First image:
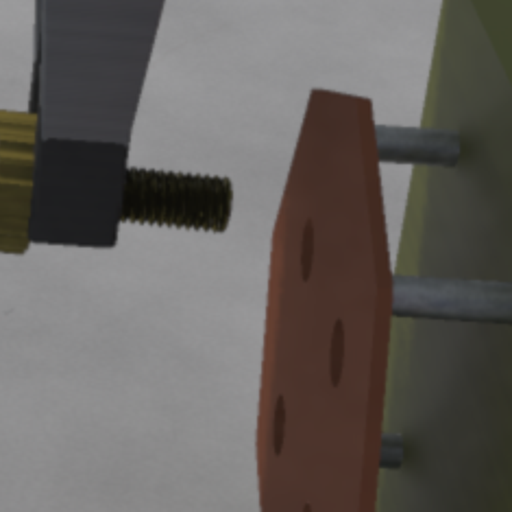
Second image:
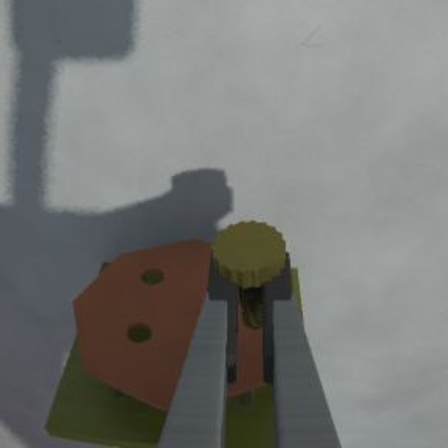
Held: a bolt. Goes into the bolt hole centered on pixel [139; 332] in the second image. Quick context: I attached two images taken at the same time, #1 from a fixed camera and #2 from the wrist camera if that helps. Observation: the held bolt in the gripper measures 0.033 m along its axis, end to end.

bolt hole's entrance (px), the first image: (337, 352)
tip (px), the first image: (225, 205)
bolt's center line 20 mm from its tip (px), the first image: (81, 189)
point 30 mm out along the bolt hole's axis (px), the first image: (96, 336)
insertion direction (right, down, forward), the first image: [1.00, 0.07, 0.02]
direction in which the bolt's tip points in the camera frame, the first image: [0.99, 0.11, 0.11]
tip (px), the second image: (255, 319)
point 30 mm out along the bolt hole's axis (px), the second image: (124, 267)
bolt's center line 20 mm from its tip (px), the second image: (251, 278)
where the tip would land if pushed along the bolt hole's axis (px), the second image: (255, 339)
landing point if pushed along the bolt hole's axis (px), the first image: (298, 210)

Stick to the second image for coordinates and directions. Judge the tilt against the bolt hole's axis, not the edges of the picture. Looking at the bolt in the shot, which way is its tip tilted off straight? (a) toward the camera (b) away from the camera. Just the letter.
b

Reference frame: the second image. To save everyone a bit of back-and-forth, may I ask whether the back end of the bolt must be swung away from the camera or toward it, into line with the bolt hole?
Away

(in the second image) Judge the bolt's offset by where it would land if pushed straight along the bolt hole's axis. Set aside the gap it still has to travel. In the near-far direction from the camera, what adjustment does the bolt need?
Move it farther from the camera.

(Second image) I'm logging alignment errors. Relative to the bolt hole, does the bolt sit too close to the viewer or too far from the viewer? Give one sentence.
It sits too close to the viewer.

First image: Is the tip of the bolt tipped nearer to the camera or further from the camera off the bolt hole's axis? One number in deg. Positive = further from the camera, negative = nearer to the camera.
5

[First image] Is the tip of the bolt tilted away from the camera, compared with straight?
Yes
